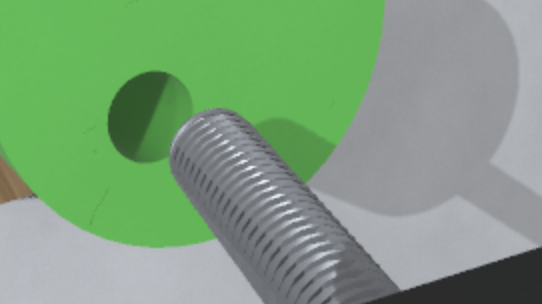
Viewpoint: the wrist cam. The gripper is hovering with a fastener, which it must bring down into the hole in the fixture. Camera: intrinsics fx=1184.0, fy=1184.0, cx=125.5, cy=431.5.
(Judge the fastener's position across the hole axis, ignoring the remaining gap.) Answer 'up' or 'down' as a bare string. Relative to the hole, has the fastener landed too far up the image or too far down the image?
up

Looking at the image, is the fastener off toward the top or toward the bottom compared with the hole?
It's off toward the top of the image.

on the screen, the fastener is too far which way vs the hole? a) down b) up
b

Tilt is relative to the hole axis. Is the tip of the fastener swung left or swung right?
It's swung right.

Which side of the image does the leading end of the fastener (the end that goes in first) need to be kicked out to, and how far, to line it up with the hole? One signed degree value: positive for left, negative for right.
5.3°

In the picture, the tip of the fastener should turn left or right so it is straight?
left

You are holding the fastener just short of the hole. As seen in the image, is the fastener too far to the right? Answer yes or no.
Yes

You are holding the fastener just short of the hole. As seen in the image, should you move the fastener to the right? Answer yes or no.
No

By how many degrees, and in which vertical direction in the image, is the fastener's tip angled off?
5.8° up
